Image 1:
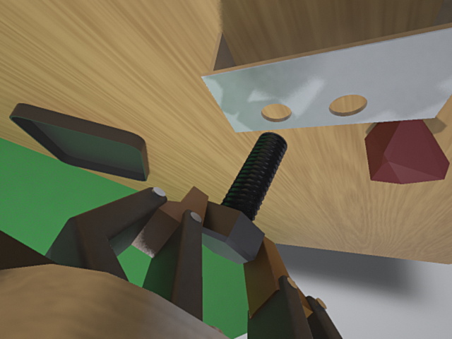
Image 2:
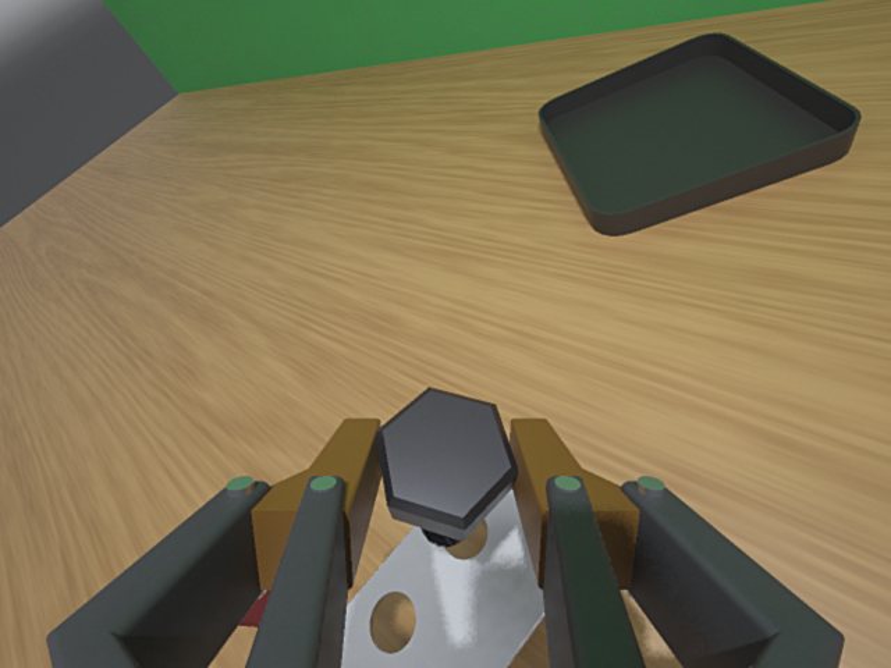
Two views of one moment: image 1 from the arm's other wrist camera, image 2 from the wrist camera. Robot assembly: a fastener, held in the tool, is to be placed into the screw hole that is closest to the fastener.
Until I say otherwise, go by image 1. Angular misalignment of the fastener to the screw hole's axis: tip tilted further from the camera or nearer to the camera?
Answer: Further
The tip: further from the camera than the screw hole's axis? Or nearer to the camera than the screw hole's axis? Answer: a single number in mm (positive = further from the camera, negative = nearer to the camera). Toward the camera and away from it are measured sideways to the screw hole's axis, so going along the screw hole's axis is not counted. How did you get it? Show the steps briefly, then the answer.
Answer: Image 1: tip at [273, 142], screw hole at [276, 113]
Image 2: tip at [445, 519], screw hole at [464, 532]
Let g be the gap along the axis, d the offset away from image 1's camera, and s the offset to the right in image 1
s ≈ -0.2 mm
In image 1 it looks 18.4 mm out along the axis: 0.8 g + 0.6 d = 18.4
In image 2 it looks 8.4 mm out along the axis: 0.4 g + 0.85 d + 0.34 s = 8.4
Solving: g = 24.0 mm, d = -1.3 mm
Final answer: -1.3
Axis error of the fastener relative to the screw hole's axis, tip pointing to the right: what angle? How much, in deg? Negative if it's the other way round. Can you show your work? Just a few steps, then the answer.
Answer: Tip at [273, 142]
50 mm back along its center line: [239, 206]
If it were straight, that would be at [265, 220]
The difference has a component of 26.0 px to the left
At about 1.85 px/mm, that's 26.0 / 1.85 = 14.1 mm
Its back end leans asin(14.1 / 50) = 16° that way, so its tip points to the right
Final answer: +16
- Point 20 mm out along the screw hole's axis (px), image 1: [273, 138]
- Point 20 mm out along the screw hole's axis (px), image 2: [447, 519]
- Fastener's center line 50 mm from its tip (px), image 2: [445, 479]
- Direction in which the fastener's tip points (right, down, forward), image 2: [0.00, 0.58, 0.82]
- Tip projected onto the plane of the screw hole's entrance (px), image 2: [466, 535]
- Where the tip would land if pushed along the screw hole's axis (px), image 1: [275, 112]
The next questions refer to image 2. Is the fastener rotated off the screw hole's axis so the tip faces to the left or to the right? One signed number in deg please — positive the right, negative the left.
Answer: -21
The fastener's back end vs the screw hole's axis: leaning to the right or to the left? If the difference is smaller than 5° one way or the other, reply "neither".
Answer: Right
